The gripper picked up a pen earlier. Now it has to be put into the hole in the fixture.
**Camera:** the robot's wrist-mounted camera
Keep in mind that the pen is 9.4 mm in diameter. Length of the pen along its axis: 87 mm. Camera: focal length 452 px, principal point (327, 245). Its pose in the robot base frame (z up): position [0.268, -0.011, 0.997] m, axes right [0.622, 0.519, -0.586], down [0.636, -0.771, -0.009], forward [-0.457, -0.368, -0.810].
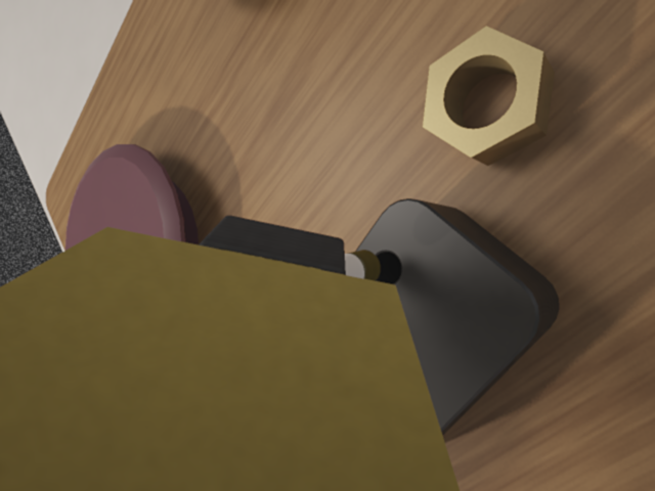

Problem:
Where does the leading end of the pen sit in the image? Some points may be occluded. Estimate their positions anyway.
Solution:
(367, 266)

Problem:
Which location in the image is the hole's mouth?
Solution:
(385, 268)

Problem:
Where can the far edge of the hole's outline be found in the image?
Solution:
(371, 269)

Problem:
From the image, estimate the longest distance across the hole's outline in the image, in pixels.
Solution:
34 px

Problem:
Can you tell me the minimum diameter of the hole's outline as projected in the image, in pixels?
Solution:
30 px

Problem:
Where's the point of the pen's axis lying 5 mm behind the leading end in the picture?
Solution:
(357, 269)

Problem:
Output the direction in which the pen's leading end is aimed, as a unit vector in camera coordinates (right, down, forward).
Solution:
[0.62, -0.12, 0.78]

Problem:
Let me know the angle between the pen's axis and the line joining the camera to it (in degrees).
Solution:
35°

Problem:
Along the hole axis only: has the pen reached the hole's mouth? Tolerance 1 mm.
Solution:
no

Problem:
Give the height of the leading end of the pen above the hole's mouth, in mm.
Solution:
11 mm

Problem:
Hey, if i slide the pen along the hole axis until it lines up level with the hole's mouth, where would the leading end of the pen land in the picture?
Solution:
(386, 265)

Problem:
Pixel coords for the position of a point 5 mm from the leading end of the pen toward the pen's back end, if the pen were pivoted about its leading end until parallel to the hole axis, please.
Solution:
(357, 266)

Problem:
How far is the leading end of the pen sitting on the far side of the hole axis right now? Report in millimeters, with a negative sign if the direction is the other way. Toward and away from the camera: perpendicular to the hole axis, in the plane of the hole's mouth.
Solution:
0

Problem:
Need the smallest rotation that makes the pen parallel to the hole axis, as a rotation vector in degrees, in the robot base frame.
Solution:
[-7, -3, 0]

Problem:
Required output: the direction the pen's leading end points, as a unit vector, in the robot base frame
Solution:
[-0.05, 0.13, -0.99]

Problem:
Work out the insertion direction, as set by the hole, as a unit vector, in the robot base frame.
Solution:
[0.00, 0.00, -1.00]

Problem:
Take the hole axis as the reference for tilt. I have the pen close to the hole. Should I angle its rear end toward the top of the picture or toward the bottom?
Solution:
Top

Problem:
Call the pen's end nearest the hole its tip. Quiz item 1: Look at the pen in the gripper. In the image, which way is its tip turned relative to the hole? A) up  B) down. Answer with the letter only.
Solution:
A

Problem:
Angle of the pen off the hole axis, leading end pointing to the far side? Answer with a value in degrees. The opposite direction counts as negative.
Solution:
-3
